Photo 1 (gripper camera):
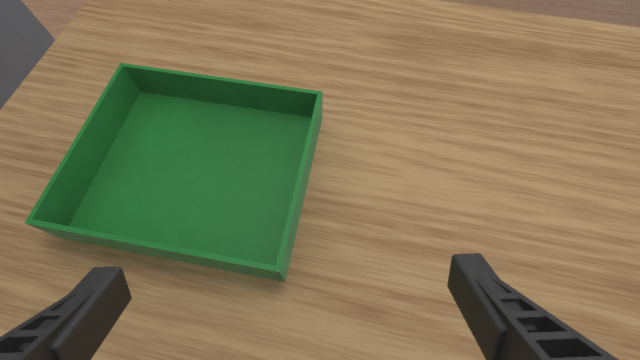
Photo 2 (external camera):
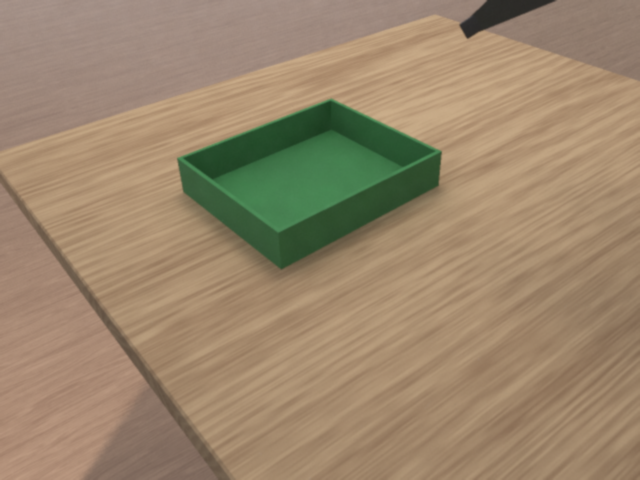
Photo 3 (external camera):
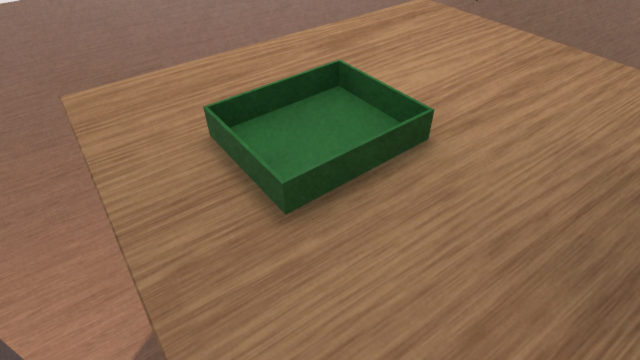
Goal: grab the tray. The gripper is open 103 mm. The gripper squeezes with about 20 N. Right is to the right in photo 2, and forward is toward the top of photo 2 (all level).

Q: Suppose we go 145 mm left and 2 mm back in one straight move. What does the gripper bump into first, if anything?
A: Nothing
